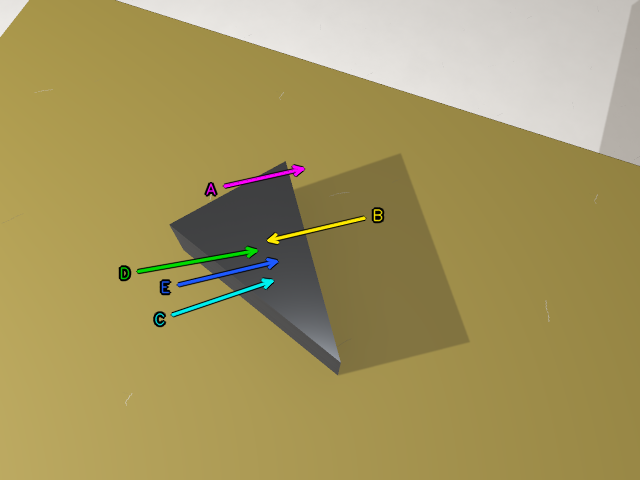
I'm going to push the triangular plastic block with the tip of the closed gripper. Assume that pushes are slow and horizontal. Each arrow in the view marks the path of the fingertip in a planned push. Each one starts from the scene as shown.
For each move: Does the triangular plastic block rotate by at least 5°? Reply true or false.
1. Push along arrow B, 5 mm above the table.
true
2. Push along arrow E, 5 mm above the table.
true
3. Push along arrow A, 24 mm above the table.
true
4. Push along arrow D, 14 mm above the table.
true
